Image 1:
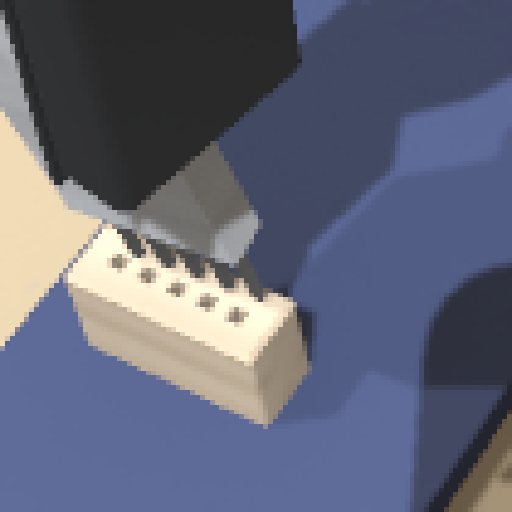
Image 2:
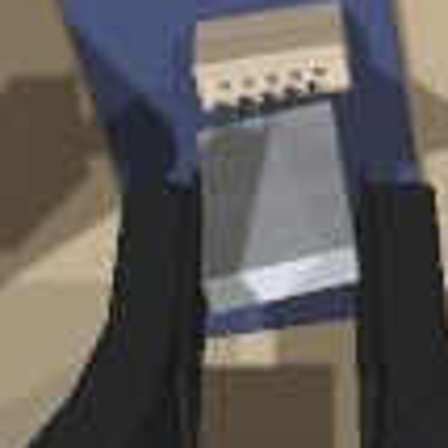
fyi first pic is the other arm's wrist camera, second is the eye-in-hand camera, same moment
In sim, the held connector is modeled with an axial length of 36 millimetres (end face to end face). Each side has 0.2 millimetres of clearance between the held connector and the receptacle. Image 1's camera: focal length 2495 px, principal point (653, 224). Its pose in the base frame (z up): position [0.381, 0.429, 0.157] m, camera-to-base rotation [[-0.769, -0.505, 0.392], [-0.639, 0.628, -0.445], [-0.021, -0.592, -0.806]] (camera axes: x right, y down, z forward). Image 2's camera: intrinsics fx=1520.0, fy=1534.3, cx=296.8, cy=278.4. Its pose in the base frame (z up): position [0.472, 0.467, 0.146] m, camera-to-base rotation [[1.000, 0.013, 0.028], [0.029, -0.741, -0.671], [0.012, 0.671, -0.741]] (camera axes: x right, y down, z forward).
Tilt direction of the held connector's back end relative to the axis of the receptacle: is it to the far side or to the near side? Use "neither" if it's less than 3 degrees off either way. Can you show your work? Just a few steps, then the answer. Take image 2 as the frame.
Tip at (264, 95)
30 mm back along its center line: (279, 247)
If it were straight, that would be at (263, 286)
The difference has a component of 36.7 px to the near side
At about 8.27 px/mm, that's 36.7 / 8.27 = 4.4 mm
Its back end leans asin(4.4 / 30) = 8° that way, so its tip points to the far side
Answer: Near side
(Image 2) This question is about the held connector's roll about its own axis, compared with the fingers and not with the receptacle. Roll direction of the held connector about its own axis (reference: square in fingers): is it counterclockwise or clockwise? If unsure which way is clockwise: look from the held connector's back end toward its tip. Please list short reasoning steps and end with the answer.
Across its tip, its midline runs from (215, 106) to (314, 83)
Square in the fingers, that would run from (213, 96) to (316, 93)
So it's rolled about 13° counterclockwise
Answer: Counterclockwise
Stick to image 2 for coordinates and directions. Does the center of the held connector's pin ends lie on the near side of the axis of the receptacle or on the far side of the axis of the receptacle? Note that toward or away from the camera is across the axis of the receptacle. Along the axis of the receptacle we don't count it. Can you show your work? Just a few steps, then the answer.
Image 2: tip at (264, 95), receptacle at (272, 80)
Image 1: tip at (199, 274), receptacle at (178, 287)
Let g be the gap along the axis, d the offset away from image 2's camera, and s the offset to the right in image 2
s ≈ -0.8 mm
In image 2 it looks 1.6 mm out along the axis: 0.57 g + 0.82 d = 1.6
In image 1 it looks 1.7 mm across the axis (right is positive): 0.86 d - 0.52 s = 1.7
Solving: g = 0.7 mm, d = 1.5 mm
Answer: Far side
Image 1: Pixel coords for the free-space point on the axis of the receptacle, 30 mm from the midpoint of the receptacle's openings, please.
(92, 7)
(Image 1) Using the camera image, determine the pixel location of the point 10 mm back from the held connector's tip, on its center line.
(154, 201)
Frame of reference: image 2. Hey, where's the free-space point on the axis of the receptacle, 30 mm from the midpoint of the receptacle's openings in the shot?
(272, 270)
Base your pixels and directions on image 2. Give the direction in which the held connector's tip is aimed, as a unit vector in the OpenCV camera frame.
[-0.06, -0.55, 0.83]
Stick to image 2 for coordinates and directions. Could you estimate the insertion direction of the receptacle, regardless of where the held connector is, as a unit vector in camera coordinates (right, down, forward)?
[-0.01, -0.67, 0.74]
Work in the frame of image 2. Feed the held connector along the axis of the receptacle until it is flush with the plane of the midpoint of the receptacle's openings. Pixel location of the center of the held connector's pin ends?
(264, 91)
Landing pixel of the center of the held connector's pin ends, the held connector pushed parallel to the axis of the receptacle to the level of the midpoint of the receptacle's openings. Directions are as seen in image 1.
(200, 279)
